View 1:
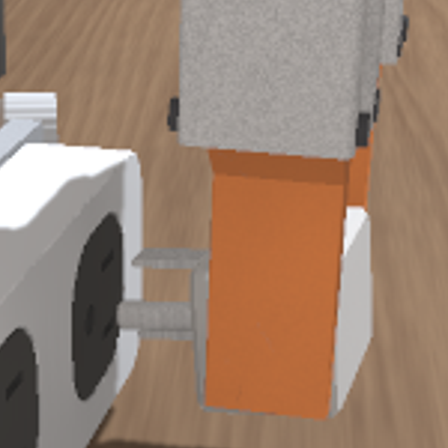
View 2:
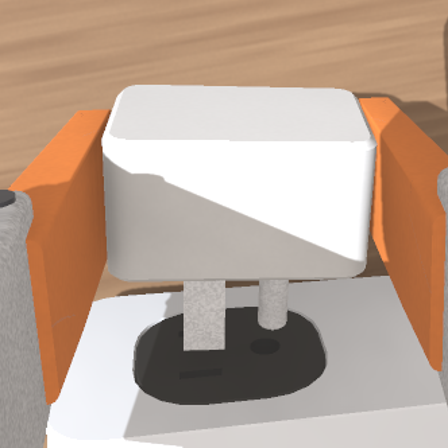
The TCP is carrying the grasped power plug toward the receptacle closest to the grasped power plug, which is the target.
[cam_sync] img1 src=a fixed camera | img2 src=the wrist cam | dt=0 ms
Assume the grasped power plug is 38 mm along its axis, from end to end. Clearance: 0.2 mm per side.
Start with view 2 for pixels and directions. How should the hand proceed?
Tilt the grasped power plug's back end 2° left and 6° away from the camera, pivoting on its leading end. Roll it 4° counterclockwise, as seen from its back end. Move the grasped power plug 0.0011 m left and 0.0016 m away from the camera. Then push it straight in.
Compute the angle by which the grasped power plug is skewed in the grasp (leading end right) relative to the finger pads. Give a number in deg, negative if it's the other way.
-4
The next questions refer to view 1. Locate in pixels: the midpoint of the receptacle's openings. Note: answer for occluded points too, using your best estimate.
(99, 306)
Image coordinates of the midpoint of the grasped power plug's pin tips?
(130, 303)
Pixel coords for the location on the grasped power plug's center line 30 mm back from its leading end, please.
(307, 307)
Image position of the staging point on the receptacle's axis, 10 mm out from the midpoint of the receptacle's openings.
(157, 312)
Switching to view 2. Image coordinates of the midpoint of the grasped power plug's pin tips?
(236, 323)
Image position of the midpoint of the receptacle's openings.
(230, 349)
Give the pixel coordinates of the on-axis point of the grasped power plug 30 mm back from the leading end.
(240, 158)
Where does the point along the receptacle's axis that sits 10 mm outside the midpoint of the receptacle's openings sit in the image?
(229, 296)
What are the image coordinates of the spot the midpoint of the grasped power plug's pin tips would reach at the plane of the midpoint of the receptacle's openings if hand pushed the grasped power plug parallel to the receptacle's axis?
(237, 354)
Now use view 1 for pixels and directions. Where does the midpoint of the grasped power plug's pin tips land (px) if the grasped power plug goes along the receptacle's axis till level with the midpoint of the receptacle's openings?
(98, 299)
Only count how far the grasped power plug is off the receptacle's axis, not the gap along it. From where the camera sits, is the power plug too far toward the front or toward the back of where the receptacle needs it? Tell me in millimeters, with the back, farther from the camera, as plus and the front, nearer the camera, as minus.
-1.6 mm
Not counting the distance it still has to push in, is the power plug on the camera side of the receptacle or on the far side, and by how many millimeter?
On the camera side, 1.6 mm.
